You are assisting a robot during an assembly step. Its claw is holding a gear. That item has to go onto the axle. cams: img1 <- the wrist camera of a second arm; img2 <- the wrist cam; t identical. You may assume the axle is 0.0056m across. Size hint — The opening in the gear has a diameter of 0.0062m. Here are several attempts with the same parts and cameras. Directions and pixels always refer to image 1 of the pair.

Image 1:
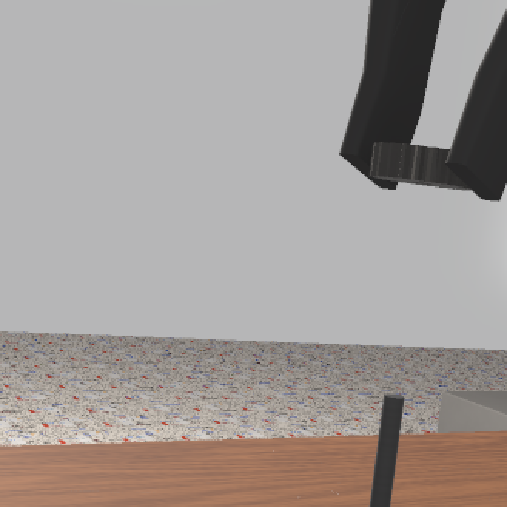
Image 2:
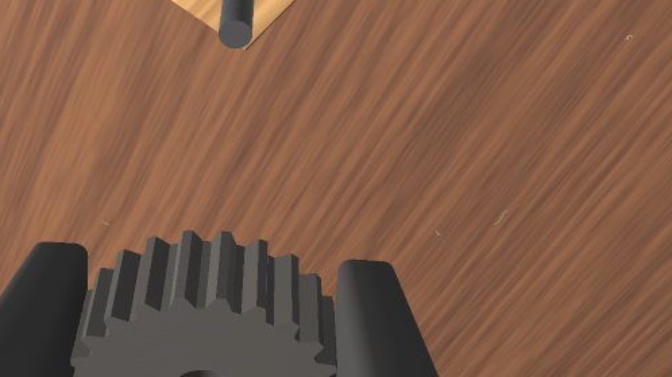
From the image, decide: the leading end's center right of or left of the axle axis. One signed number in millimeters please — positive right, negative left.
0.0
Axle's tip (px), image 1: (394, 395)
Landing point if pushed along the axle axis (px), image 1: (394, 395)
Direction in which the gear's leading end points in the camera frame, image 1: [-0.13, 0.99, 0.10]

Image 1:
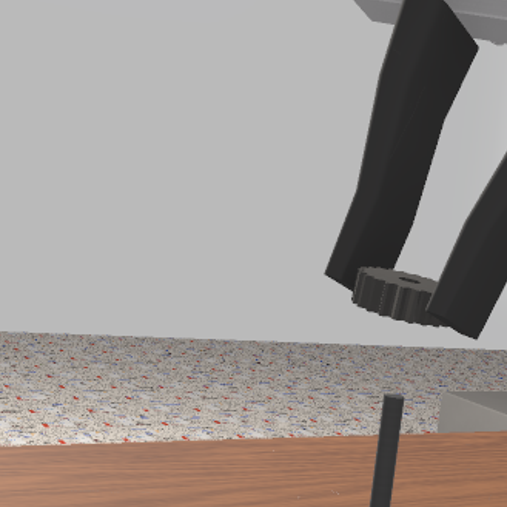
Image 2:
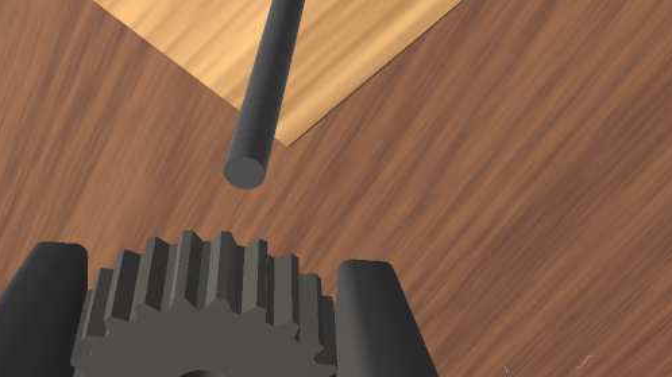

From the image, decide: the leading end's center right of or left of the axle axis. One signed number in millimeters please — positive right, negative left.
-0.6
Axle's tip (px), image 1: (394, 395)
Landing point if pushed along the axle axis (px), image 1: (391, 396)
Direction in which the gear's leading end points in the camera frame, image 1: [-0.23, 0.96, 0.18]

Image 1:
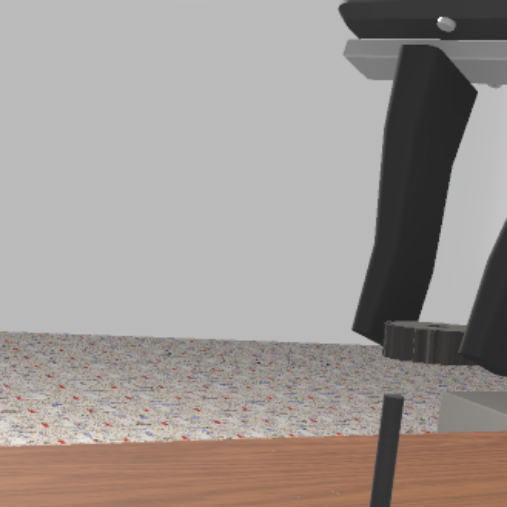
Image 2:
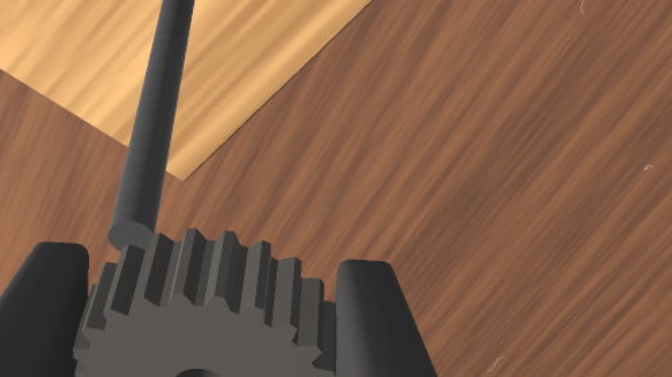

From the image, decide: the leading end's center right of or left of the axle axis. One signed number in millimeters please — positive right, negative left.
9.5
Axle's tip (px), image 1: (394, 395)
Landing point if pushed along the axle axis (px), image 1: (429, 404)
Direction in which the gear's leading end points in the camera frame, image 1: [-0.08, 0.99, 0.07]
